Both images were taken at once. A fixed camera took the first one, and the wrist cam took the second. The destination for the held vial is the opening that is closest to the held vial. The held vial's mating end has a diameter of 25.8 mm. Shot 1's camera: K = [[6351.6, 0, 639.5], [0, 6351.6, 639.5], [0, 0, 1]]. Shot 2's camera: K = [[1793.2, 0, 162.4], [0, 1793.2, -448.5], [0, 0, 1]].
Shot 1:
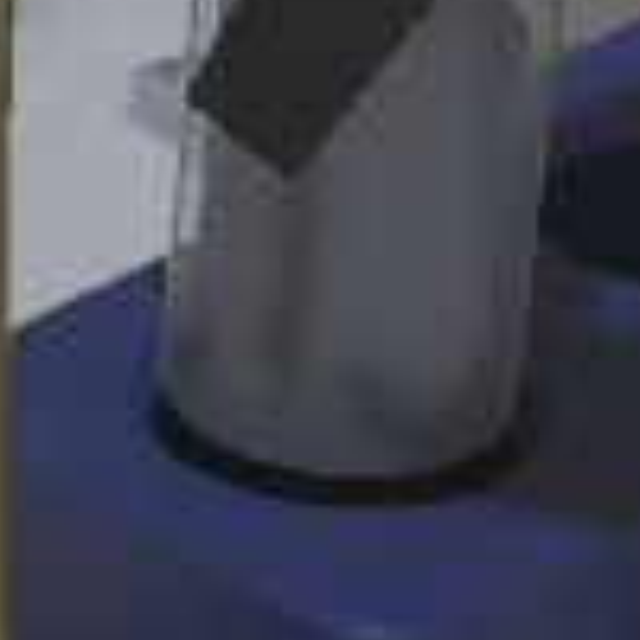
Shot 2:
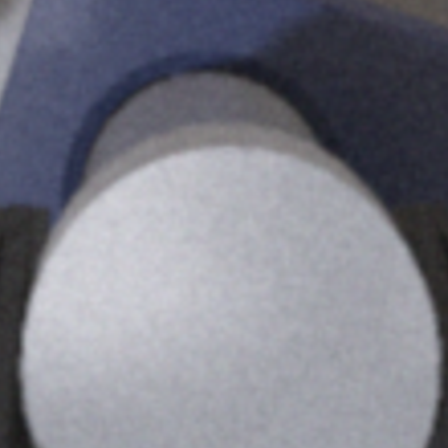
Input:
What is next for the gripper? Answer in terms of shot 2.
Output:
It's lined up and straight, so slide it straight in.
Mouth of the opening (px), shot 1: [336, 399]
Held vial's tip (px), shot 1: [335, 395]
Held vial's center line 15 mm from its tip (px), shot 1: [355, 211]
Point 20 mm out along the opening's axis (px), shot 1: [360, 153]
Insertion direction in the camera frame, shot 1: [-0.11, 0.84, 0.53]
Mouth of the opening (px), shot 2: [205, 199]
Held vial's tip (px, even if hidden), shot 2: [206, 199]
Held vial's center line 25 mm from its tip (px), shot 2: [215, 261]
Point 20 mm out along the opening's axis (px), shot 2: [211, 247]
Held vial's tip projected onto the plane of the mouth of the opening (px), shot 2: [206, 199]
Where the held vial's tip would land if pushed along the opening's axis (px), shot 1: [335, 398]
